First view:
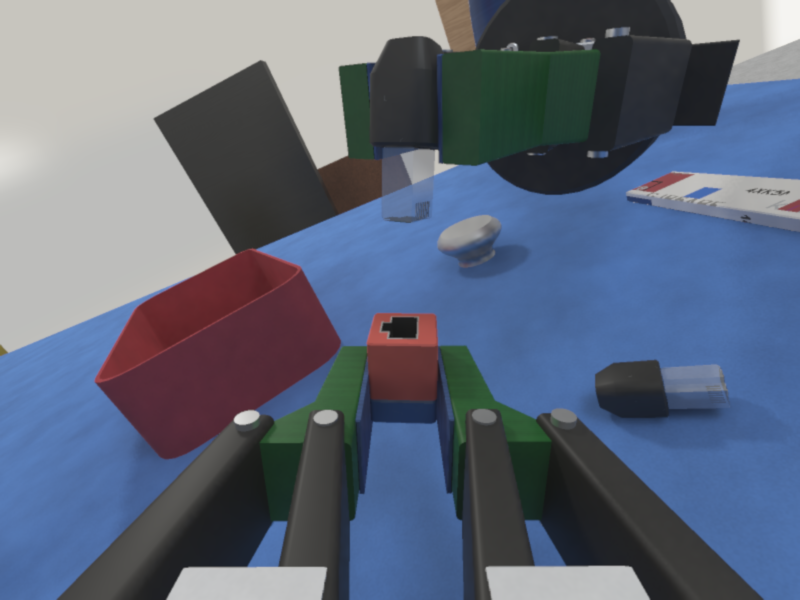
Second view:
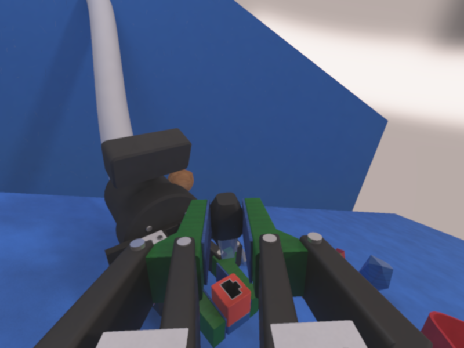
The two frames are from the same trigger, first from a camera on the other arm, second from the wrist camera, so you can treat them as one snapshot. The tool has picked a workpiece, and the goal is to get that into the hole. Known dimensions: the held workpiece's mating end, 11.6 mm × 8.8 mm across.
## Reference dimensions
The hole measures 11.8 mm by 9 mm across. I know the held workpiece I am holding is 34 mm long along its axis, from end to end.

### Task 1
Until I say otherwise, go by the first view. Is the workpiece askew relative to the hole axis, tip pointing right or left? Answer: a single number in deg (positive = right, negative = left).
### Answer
-2.5

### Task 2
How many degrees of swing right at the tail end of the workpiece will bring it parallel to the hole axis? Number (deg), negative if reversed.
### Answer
-2.5

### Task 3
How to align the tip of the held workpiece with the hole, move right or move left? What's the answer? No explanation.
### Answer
left

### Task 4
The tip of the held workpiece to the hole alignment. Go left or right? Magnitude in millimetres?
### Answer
left, 1.4 mm

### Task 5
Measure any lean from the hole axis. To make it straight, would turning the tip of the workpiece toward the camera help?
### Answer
No

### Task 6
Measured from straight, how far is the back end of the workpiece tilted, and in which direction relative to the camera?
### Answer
5.0°, away from the camera

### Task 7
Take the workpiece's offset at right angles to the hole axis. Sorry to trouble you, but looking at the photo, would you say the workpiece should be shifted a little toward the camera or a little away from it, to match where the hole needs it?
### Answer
away

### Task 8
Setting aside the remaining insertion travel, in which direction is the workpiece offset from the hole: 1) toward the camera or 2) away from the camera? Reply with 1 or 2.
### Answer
1

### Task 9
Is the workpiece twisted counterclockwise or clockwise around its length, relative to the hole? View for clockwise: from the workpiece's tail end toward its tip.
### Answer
clockwise
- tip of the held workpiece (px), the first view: x=408, y=219
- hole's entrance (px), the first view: x=403, y=327
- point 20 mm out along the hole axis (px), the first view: x=402, y=251
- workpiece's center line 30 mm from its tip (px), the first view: x=413, y=67
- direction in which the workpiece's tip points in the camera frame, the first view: [-0.03, 0.95, 0.31]
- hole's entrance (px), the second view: x=230, y=288
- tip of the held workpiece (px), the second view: x=226, y=250
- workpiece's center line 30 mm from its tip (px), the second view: x=226, y=205
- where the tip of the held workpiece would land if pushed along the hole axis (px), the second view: x=226, y=287
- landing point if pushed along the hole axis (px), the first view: x=409, y=331

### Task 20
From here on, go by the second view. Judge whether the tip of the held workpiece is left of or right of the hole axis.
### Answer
left

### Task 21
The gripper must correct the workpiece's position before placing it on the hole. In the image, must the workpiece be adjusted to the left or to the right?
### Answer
To the right
